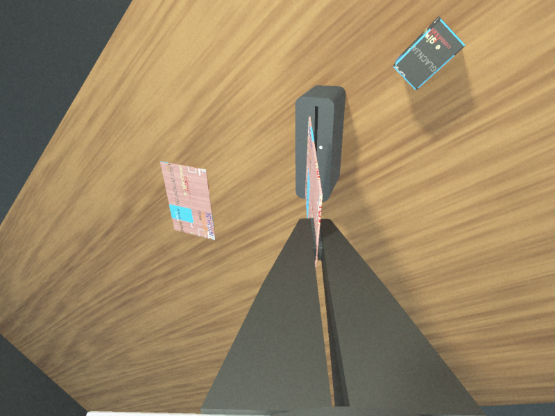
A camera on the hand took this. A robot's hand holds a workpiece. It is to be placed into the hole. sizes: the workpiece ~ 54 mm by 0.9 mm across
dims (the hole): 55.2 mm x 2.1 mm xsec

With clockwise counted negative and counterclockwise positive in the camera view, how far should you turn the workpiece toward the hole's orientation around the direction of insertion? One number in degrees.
+2°
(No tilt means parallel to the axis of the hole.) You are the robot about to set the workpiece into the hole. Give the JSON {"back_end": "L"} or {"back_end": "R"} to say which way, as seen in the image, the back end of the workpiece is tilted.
{"back_end": "R"}
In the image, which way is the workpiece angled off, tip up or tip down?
Tip up
